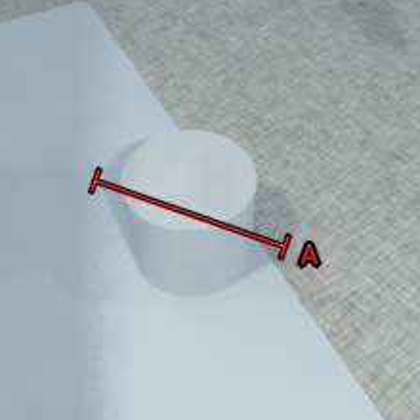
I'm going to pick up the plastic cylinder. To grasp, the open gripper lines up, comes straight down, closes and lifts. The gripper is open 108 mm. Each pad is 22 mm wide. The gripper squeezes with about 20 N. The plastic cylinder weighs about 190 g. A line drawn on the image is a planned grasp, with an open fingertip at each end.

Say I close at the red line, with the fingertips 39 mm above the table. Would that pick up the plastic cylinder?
Yes.
